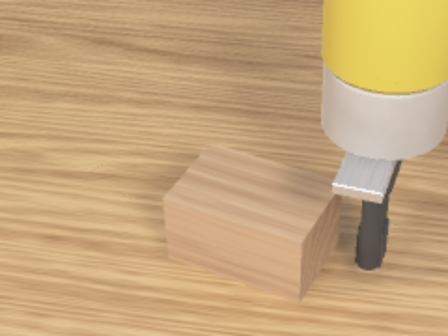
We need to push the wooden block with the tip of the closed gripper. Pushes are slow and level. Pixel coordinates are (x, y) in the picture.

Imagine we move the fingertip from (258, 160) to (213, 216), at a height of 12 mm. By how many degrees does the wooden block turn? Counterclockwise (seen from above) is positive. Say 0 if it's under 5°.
34
